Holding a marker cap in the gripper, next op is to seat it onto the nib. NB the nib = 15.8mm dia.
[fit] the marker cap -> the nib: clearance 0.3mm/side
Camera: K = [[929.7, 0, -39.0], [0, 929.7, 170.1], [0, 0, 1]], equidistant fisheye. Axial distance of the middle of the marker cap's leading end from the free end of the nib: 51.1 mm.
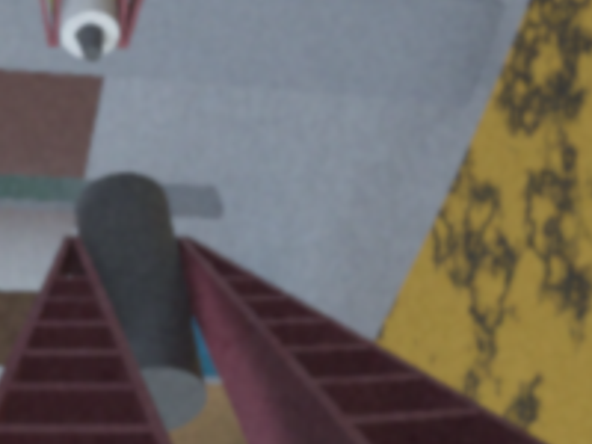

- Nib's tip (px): [92, 54]
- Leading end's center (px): [121, 207]
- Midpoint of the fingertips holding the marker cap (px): [126, 253]
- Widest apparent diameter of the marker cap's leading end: 94 px
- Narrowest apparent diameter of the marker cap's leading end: 69 px
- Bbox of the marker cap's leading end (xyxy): [74, 170, 167, 240]
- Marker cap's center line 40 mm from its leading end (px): [144, 362]
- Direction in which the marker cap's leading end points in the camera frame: [0.02, -0.64, 0.77]
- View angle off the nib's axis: 38°
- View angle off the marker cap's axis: 43°
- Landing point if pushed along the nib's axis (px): [99, 51]
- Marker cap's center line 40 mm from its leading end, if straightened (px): [142, 374]
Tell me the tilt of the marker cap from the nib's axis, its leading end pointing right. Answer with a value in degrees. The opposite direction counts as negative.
-1
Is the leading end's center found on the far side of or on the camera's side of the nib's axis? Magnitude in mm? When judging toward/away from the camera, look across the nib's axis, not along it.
Camera's side, 0.5 mm
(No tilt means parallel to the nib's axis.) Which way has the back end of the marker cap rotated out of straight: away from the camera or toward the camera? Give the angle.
Toward the camera, 5°
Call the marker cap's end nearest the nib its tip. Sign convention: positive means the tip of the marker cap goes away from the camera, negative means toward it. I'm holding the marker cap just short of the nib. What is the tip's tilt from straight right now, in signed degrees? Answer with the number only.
5
